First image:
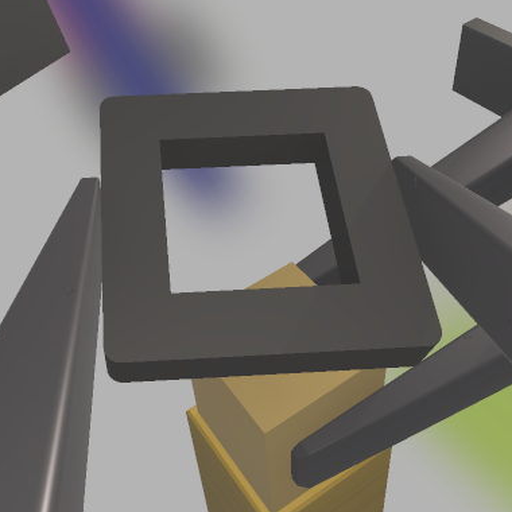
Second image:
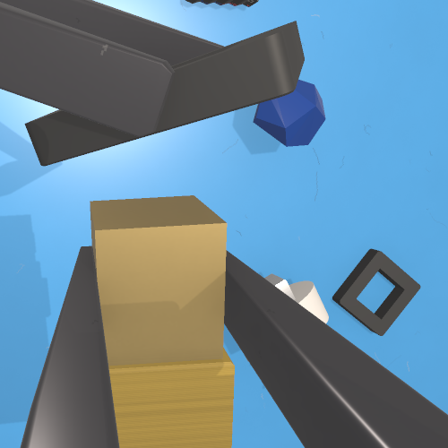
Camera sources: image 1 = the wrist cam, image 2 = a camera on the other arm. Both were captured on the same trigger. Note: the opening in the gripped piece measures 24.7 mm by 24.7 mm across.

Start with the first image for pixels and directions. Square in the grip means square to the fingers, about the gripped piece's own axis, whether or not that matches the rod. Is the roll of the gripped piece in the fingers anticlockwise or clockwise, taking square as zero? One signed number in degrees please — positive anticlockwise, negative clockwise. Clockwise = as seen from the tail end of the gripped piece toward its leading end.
0

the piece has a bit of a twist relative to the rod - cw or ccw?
cw

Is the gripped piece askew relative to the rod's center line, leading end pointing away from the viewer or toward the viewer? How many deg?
14° away

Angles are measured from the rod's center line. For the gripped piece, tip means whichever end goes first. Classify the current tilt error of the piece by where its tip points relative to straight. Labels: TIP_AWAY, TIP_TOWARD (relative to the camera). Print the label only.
TIP_AWAY

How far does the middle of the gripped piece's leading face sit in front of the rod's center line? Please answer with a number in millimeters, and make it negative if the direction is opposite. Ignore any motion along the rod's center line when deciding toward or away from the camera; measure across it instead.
-5

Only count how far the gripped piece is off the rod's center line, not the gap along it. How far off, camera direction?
5 mm too far from the camera.

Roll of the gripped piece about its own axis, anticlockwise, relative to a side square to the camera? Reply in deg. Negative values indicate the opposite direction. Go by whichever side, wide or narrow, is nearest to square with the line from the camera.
+18

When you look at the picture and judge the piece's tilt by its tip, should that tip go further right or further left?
The tip should go further right.

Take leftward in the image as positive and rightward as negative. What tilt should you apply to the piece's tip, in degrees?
-9°
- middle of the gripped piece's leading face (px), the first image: [247, 234]
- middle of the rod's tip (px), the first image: [279, 338]
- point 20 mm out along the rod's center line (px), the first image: [275, 254]
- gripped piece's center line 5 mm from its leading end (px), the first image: [251, 217]
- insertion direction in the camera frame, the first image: [0.14, 0.75, 0.64]
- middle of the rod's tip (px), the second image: [150, 210]
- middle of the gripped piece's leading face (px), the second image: [181, 110]
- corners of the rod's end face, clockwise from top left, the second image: [89, 201], [193, 195], [227, 223], [94, 230]
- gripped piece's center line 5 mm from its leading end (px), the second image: [173, 84]
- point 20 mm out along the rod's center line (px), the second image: [148, 107]
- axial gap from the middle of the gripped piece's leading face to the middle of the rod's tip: 19 mm
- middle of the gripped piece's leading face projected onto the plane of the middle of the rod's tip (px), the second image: [181, 208]
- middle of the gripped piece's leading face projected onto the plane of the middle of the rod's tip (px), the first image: [254, 314]

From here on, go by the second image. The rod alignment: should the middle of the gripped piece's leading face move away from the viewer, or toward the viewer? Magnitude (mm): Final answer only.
2 mm toward
